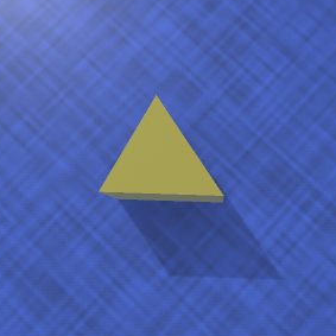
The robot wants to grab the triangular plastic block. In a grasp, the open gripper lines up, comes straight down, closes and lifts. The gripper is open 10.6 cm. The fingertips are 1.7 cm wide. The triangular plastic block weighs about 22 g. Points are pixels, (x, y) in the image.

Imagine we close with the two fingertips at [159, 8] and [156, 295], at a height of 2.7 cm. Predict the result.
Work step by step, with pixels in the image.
Way in: clear.
The fingers overlap it by 0.5 cm from their tips.
Width at the pads: 3.5 cm
Once gripped, the pads press on it head-on.
Weight: about 22 g
Center of mass: [164, 166], 0.4 cm horizontally from the middle of where it's gripped
The pads can hold that.
Answer: It's held firmly, and lifts cleanly.
